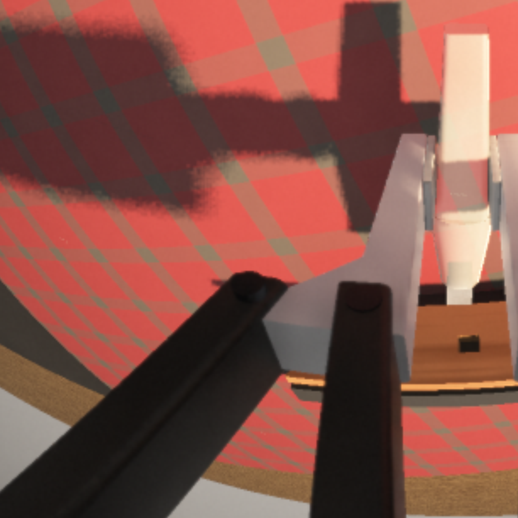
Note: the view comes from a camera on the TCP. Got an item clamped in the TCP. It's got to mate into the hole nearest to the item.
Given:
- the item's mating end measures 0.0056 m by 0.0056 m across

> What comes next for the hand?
Swing the item's rear end 7° left and 4° towards the camera, pivoting on its leading end. Move the item 1.6 mm away from the camera. Then push it straight in.
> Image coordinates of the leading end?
(459, 296)
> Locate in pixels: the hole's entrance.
(468, 343)
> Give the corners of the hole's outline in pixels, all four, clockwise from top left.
(457, 335), (479, 334), (479, 351), (457, 352)
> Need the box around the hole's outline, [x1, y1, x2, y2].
[457, 334, 479, 352]
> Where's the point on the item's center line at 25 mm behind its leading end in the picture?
(461, 219)
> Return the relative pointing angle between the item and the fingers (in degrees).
90
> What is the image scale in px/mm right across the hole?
3.7
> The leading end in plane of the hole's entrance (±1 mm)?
no
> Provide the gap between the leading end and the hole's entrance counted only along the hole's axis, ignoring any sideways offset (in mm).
25.4
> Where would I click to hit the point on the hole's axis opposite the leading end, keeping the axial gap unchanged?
(459, 291)
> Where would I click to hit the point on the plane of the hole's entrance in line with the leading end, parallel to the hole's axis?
(469, 348)
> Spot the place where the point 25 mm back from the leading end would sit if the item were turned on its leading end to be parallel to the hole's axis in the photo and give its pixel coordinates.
(446, 226)
